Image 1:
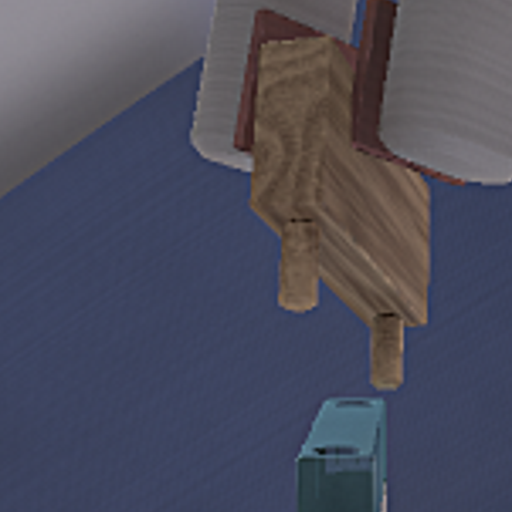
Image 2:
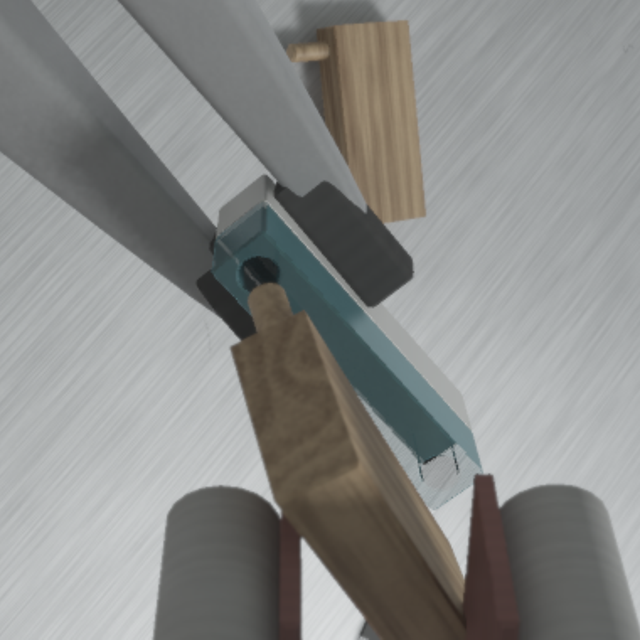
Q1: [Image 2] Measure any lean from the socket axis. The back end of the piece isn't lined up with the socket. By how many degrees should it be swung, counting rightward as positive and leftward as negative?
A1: -11.5°
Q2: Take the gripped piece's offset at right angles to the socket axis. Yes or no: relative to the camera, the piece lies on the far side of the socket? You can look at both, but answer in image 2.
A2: No
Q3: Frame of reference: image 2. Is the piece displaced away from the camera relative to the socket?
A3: No
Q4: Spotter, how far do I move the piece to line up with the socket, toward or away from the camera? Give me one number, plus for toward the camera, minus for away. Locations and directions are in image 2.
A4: -4.2 mm
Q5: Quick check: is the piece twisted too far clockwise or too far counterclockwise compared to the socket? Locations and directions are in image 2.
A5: clockwise
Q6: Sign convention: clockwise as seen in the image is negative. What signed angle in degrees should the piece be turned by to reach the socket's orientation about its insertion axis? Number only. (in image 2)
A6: 14.0
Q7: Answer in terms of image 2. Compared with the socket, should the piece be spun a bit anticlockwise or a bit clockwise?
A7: anticlockwise
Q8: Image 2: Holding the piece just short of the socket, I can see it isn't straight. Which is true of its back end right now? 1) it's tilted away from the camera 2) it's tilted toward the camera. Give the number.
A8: 1
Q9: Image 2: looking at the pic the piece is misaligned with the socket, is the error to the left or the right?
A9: to the left
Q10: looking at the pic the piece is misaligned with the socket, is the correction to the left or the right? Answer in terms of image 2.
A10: to the right
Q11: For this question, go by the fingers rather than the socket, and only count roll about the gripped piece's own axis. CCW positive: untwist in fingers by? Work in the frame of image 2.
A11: -22.8°
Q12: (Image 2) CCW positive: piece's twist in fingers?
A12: +22.8°
